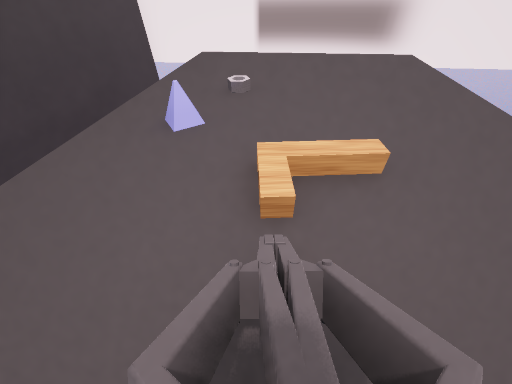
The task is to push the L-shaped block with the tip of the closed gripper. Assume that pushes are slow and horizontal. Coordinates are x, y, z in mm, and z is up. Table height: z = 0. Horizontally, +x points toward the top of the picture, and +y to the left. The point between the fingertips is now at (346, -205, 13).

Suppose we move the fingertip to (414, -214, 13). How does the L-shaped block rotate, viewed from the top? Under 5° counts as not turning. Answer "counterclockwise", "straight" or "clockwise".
clockwise

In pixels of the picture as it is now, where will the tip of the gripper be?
(278, 187)

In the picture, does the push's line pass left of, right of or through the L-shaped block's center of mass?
Left of it
